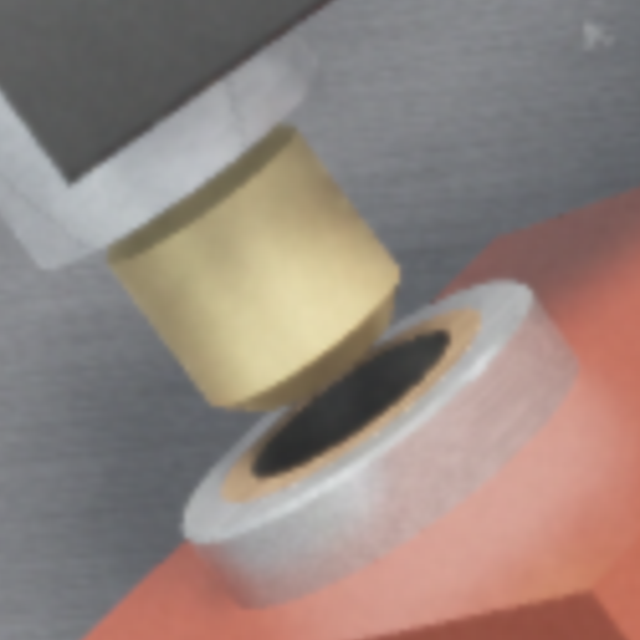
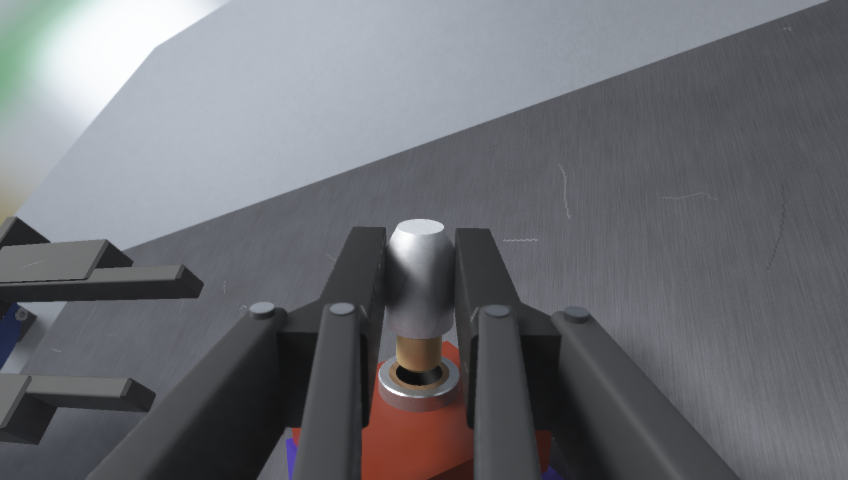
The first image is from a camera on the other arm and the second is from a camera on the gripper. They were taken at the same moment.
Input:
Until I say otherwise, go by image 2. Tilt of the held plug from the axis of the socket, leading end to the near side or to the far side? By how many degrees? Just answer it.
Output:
0°
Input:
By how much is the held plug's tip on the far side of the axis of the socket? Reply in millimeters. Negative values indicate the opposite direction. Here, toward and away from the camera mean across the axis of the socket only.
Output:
-0.2
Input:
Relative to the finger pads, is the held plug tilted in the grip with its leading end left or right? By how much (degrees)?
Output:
0°
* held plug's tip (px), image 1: [324, 362]
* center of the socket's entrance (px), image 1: [351, 404]
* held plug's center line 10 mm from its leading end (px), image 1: [222, 222]
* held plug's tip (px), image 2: [419, 364]
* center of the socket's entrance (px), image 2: [419, 372]
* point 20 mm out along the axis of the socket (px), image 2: [419, 312]
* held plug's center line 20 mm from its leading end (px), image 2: [419, 303]
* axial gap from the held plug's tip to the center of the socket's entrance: 2.9 mm
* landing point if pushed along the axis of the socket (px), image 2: [419, 372]
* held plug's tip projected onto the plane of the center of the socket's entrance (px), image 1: [353, 403]
